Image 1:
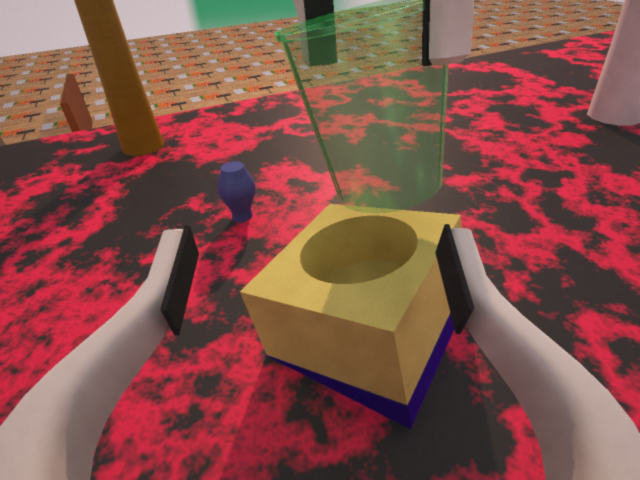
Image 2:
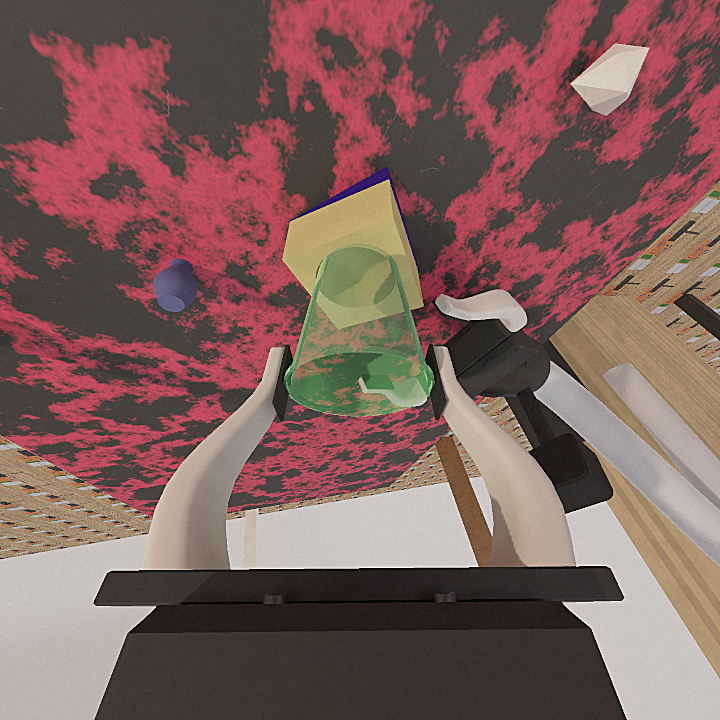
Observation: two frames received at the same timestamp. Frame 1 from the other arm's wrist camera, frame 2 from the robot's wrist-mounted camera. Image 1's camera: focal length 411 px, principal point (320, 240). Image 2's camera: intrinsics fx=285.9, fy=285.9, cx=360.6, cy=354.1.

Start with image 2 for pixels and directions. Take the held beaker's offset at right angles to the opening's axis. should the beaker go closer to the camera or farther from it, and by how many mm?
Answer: farther from the camera, 19.8 mm

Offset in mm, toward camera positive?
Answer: 19.8 mm

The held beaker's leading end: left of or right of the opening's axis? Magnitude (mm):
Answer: right, 1.7 mm

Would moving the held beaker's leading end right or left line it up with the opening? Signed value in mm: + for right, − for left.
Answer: -1.7
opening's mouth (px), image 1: (357, 246)
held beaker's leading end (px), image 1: (388, 187)
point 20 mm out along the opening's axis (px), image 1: (348, 203)
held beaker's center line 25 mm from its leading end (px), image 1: (379, 127)
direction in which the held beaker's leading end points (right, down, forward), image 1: [0.22, 0.83, 0.51]
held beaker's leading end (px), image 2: (358, 277)
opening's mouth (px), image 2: (355, 281)
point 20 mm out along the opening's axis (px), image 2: (355, 305)
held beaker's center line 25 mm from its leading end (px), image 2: (359, 315)
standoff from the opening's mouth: 18.7 mm
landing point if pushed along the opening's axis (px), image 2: (358, 254)
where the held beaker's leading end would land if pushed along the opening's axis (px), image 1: (394, 226)
